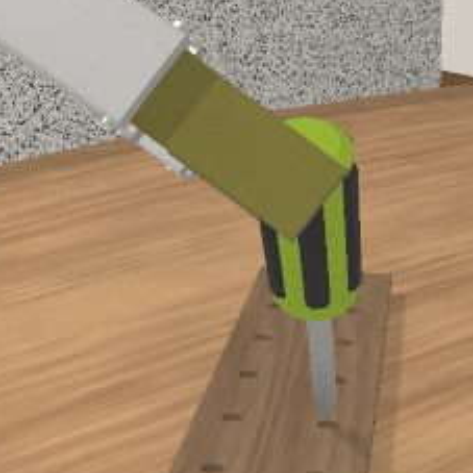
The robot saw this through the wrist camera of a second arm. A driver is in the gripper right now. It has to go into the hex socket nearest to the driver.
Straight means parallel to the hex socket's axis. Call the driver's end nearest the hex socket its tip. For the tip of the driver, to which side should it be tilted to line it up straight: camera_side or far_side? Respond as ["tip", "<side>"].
["tip", "camera_side"]
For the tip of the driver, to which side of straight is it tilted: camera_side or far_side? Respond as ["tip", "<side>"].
["tip", "far_side"]
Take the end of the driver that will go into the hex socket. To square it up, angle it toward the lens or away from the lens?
Toward the lens
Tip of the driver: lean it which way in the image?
Left
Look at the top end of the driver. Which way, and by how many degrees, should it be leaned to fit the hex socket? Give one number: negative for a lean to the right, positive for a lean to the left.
-3°
